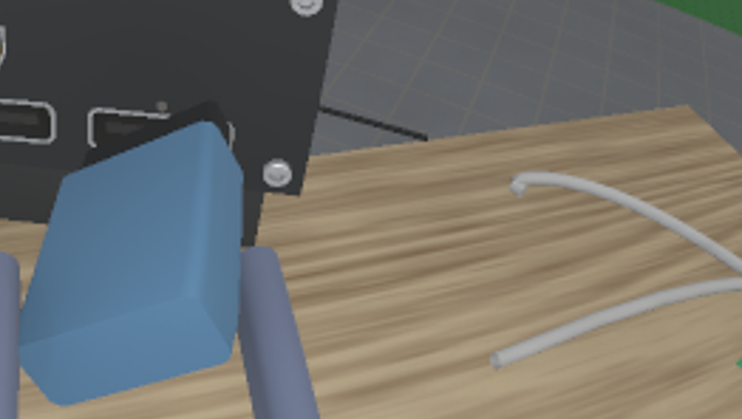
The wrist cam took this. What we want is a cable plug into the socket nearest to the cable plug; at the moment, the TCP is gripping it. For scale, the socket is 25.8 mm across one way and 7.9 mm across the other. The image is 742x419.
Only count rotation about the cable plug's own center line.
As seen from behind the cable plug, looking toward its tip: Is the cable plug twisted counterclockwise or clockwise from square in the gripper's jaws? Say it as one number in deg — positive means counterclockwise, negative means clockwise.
31
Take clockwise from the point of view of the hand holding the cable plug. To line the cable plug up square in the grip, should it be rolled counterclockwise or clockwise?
Clockwise
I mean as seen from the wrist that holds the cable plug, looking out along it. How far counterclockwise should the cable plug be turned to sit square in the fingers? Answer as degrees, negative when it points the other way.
-31
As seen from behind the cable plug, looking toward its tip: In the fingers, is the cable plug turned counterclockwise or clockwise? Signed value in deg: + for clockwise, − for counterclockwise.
-31
